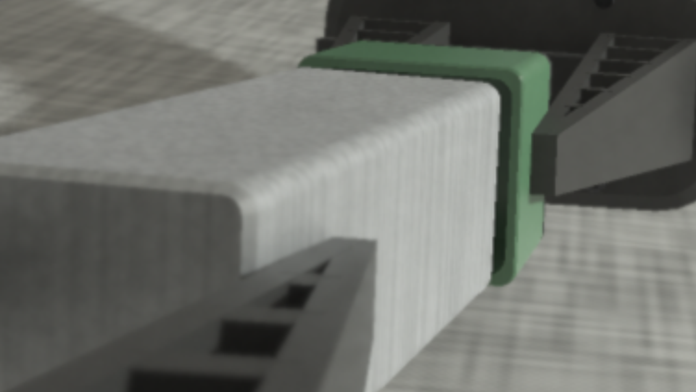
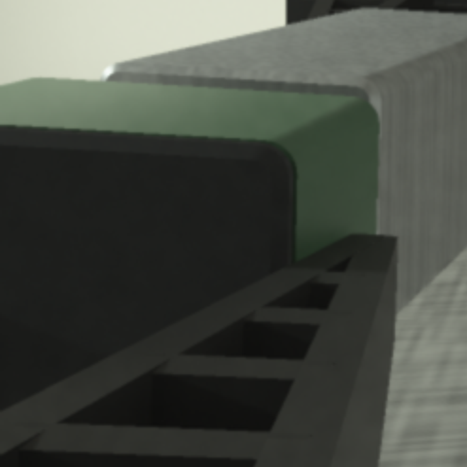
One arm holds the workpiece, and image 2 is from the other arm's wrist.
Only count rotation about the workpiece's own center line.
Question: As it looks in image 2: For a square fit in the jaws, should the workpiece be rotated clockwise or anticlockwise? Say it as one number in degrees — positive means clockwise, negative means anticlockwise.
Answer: 0
